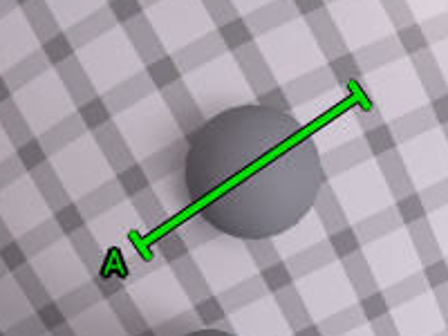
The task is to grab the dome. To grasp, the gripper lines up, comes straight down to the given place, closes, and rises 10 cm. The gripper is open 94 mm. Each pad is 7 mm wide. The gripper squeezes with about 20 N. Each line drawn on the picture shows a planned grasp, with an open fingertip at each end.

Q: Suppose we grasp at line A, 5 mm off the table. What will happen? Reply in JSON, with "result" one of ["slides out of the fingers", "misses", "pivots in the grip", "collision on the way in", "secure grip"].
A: {"result": "secure grip"}
